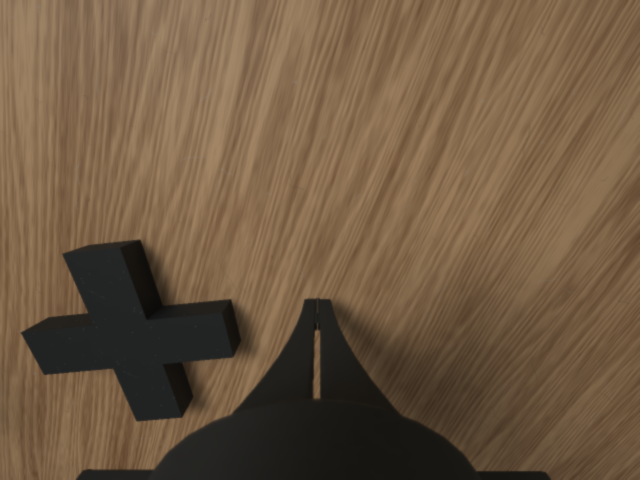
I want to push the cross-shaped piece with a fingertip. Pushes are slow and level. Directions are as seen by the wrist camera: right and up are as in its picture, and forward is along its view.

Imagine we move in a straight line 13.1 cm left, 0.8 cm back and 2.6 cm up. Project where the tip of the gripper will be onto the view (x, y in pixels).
[62, 255]

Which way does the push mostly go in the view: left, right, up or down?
left

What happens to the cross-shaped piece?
It slides, and turns counterclockwise by about 30° (seen from above).

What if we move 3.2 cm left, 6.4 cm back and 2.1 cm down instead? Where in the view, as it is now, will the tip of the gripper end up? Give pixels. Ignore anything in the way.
[199, 435]
